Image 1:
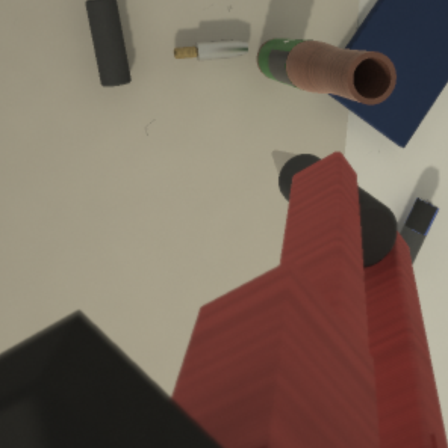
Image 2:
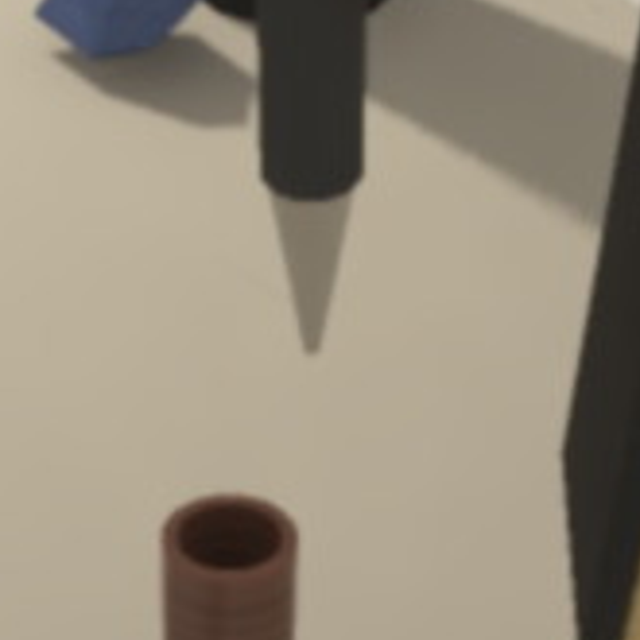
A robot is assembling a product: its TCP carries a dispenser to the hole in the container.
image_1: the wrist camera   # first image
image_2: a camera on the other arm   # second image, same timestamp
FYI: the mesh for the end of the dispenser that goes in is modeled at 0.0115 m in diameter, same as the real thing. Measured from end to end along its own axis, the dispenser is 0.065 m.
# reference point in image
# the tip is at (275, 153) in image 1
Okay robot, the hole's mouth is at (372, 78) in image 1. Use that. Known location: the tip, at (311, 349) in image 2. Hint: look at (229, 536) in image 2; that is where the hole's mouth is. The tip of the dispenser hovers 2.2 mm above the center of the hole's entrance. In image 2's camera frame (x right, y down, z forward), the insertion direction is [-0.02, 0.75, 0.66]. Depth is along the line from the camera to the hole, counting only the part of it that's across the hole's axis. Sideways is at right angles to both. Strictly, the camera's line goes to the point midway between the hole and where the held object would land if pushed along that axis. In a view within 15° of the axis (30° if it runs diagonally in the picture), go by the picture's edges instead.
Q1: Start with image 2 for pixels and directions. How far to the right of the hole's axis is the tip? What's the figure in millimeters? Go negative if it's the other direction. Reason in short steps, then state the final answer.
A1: Tip at (311, 349), hole at (229, 536)
Gap along the axis ≈ 2.2 mm
Pushed straight in, it lands at (311, 363)
Its miss has a component of 77.3 px to the right
Scale that way ≈ 7.78 px/mm
Offset = 77.3 / 7.78 = 9.9 mm
=> +9.9

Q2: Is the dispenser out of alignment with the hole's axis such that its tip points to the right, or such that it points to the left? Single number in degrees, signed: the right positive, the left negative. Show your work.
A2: Tip at (311, 349)
30 mm back along its center line: (311, 149)
If it were straight, that would be at (319, 150)
The difference has a component of 7.8 px to the left
At about 7.98 px/mm, that's 7.8 / 7.98 = 1.0 mm
Its back end leans asin(1.0 / 30) = 2° that way, so its tip points to the right
=> +2

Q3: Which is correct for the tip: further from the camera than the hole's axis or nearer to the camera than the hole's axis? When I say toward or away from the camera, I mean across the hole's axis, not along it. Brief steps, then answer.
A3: Image 2: tip at (311, 349), hole at (229, 536)
Image 1: tip at (275, 153), hole at (372, 78)
Let g be the gap along the axis, d the offset away from image 2's camera, and s the offset to the right in image 2
s ≈ 9.9 mm
In image 2 it looks 25.1 mm out along the axis: 0.78 g + 0.63 d - 0.01 s = 25.1
In image 1 it looks 27.7 mm across the axis (down is positive): 0.87 d - 0.49 s = 27.7
Solving: g = 2.1 mm, d = 37.4 mm
=> Further

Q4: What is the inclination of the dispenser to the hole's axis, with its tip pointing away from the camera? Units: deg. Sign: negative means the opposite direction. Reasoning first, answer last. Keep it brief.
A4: Tip at (311, 349)
30 mm back along its center line: (311, 149)
If it were straight, that would be at (319, 150)
The difference has a component of 1.0 px further from the camera
At about 3.98 px/mm, that's 1.0 / 3.98 = 0.3 mm
Its back end leans asin(0.3 / 30) = 1° that way, so its tip points nearer to the camera
=> -1
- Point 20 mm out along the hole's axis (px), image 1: (401, 84)
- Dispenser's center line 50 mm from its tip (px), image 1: (338, 209)
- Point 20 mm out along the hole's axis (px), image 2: (230, 402)
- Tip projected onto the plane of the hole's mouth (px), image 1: (273, 152)

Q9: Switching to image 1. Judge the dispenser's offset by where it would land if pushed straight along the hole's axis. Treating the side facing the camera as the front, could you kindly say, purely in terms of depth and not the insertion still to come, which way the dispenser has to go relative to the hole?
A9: Toward the back

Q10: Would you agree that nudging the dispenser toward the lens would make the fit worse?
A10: Yes
